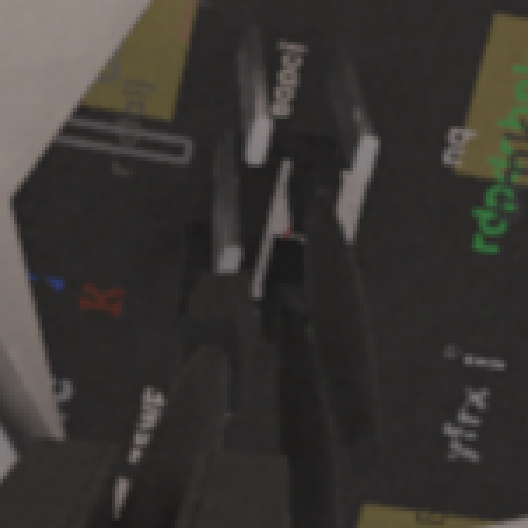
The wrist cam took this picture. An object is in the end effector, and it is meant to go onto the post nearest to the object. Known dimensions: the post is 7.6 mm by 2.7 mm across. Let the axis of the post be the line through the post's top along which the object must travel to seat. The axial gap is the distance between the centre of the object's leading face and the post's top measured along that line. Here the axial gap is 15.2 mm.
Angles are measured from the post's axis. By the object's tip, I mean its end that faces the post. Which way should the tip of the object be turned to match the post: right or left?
Left

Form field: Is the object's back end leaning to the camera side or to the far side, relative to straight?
The back end leans 10° to the camera side.

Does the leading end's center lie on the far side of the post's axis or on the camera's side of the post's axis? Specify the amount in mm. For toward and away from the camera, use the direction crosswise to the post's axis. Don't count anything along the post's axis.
Camera's side, 1.5 mm

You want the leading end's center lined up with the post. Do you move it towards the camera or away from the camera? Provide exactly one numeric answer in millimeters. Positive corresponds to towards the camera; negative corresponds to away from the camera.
-1.5

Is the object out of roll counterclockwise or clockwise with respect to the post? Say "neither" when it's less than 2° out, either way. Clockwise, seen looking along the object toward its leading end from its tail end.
Counterclockwise

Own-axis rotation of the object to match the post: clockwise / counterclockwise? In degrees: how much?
Clockwise, 18°

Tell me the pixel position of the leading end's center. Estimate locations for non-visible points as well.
(230, 312)

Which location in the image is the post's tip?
(228, 268)

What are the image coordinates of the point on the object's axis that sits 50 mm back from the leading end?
(171, 492)

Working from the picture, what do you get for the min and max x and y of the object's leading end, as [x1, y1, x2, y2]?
[200, 268, 259, 357]

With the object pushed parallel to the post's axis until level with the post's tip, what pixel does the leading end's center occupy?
(228, 259)

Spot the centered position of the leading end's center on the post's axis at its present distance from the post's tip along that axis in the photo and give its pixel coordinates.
(230, 322)
